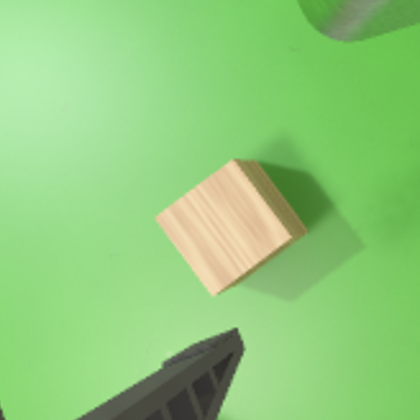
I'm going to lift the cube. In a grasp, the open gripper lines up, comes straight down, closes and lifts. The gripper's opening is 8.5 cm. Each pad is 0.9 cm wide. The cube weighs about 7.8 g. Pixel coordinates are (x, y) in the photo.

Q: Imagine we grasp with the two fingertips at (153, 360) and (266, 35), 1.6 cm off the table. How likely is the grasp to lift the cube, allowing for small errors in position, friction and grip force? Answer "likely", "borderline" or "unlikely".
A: borderline
